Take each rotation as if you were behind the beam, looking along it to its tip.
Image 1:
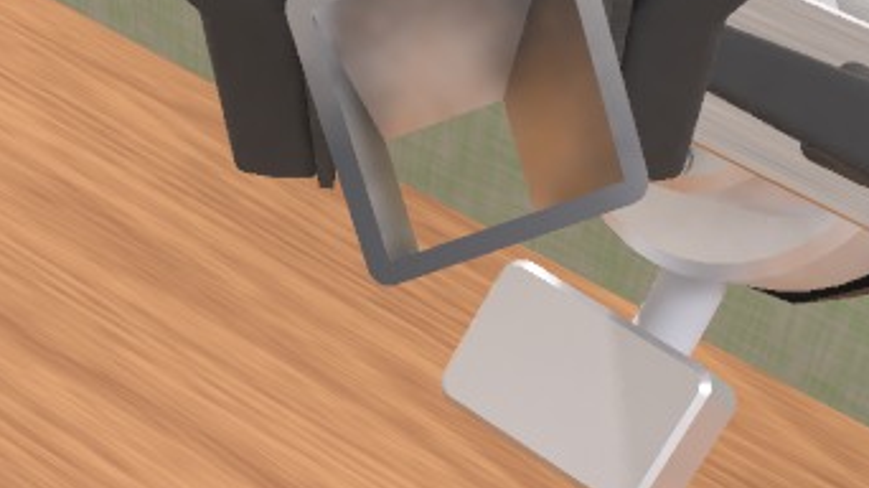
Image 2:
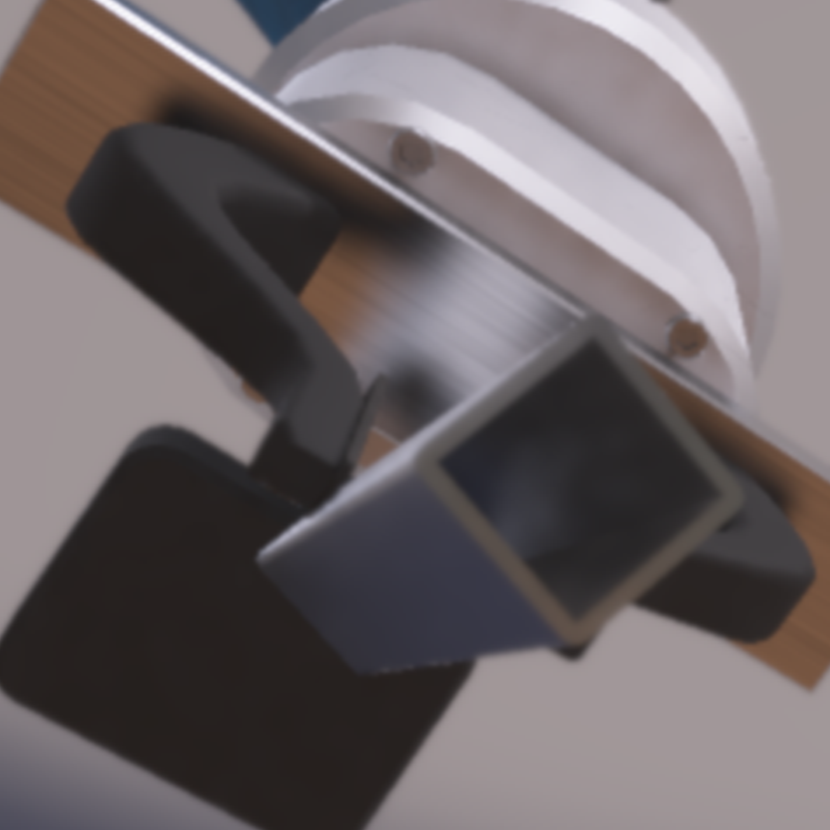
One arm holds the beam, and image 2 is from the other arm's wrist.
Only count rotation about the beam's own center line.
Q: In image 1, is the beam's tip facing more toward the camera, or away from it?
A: Away
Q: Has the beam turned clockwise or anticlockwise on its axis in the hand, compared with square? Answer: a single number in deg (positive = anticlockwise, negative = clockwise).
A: 19.0
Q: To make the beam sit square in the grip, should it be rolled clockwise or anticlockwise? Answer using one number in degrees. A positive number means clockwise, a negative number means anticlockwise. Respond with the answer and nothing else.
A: 19.0
